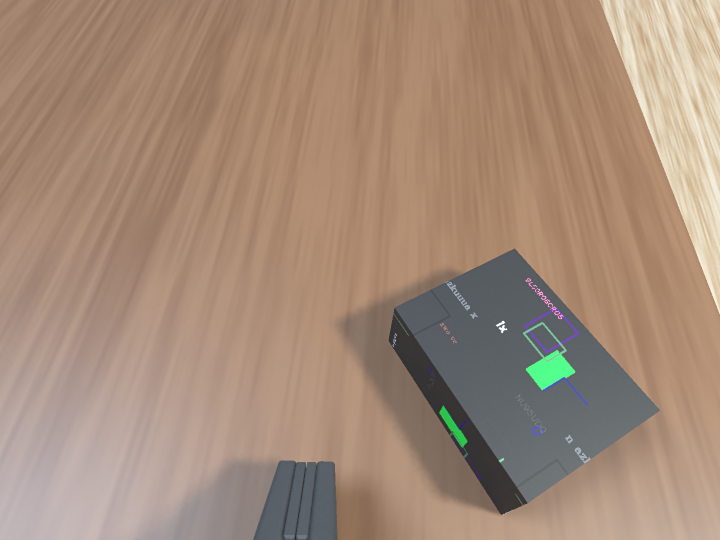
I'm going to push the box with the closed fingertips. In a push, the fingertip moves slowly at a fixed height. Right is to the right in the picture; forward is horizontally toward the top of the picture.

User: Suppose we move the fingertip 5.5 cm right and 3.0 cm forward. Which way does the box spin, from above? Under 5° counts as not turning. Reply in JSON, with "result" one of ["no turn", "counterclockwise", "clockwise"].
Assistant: {"result": "no turn"}

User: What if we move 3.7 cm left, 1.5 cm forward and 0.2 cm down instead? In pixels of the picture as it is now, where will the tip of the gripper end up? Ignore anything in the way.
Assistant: (175, 430)

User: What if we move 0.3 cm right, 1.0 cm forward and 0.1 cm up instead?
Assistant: (320, 447)

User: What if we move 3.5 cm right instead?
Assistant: (441, 487)
